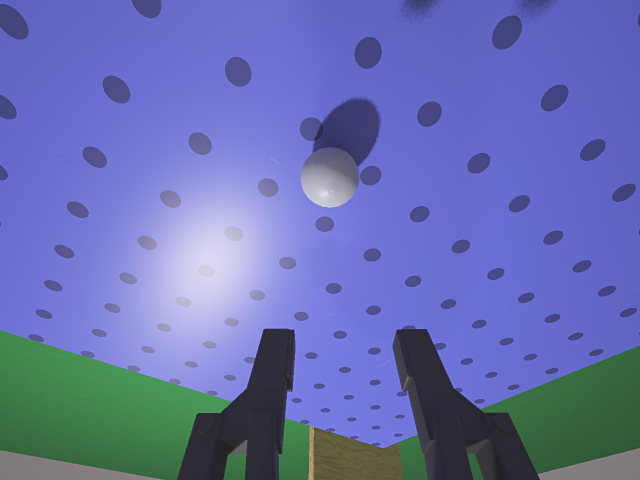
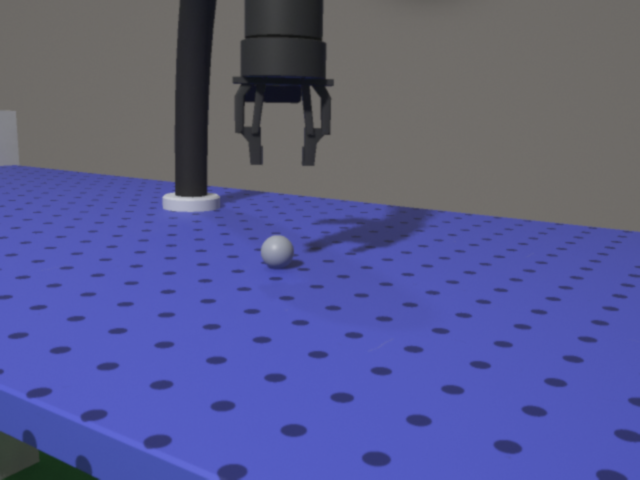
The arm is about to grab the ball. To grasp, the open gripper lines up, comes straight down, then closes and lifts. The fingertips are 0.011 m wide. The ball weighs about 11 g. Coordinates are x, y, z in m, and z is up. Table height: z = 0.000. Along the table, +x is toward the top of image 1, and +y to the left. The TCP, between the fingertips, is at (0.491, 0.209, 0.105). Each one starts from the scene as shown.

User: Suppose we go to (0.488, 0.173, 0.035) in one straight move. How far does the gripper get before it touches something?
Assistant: All the way

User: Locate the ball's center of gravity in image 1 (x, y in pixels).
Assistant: (329, 177)

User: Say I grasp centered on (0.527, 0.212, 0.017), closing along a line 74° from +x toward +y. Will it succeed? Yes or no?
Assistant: No
